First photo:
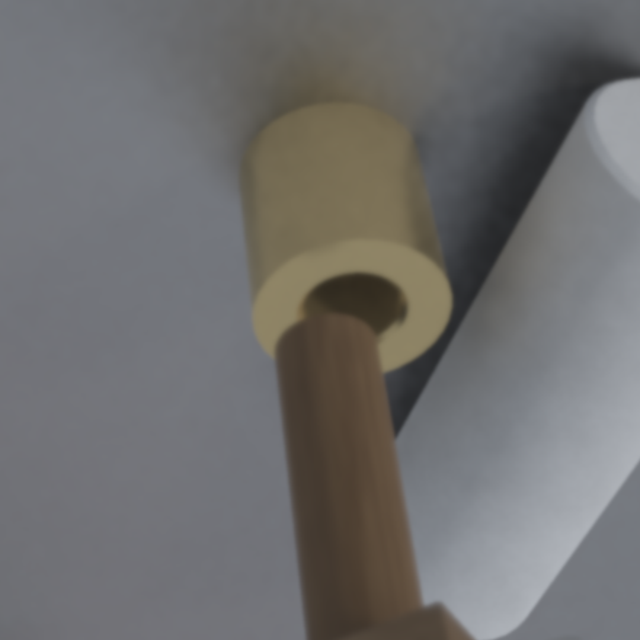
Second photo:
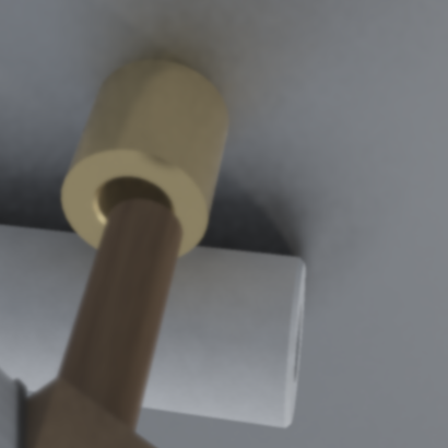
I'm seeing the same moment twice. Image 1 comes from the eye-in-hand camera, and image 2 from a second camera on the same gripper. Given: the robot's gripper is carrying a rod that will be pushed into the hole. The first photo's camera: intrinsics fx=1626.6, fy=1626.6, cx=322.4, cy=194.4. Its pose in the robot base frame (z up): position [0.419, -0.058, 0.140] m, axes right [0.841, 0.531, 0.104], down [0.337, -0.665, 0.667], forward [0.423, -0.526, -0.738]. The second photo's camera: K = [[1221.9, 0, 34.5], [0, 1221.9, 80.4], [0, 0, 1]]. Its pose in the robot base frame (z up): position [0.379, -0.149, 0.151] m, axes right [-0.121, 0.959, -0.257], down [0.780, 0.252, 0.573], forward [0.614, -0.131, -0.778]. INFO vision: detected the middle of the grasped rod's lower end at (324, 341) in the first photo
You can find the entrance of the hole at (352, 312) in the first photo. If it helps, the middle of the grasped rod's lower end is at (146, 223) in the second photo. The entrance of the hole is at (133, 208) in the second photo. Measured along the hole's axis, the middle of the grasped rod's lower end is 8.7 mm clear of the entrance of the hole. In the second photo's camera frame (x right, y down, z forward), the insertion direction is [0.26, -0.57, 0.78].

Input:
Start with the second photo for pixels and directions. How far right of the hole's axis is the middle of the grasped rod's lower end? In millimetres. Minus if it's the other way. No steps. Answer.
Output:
2.2
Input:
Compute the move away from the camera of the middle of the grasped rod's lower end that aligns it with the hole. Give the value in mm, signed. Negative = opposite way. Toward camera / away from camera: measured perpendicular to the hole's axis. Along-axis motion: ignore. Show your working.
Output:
The second photo: tip at (146, 223), hole at (133, 208)
The first photo: tip at (324, 341), hole at (352, 312)
Let g be the gap along the axis, d the offset away from the second photo's camera, and s the offset to the right in the second photo
s ≈ 2.2 mm
In the second photo it looks 1.4 mm out along the axis: 0.68 g + 0.73 d - 0.01 s = 1.4
In the first photo it looks -3.2 mm across the axis (right is positive): 0.75 d + 0.66 s = -3.2
Solving: g = 8.7 mm, d = -6.2 mm
So: 6.2
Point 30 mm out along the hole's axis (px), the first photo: (391, 548)
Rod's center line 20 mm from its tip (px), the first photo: (348, 505)
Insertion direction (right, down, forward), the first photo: [-0.10, -0.67, 0.74]
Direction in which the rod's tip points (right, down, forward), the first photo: [-0.10, -0.67, 0.74]
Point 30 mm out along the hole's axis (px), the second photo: (86, 367)
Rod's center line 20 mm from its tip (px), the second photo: (115, 333)
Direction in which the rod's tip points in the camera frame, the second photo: [0.26, -0.57, 0.78]
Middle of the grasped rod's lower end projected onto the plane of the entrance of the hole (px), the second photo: (157, 181)
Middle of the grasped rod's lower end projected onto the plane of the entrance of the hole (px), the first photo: (315, 279)
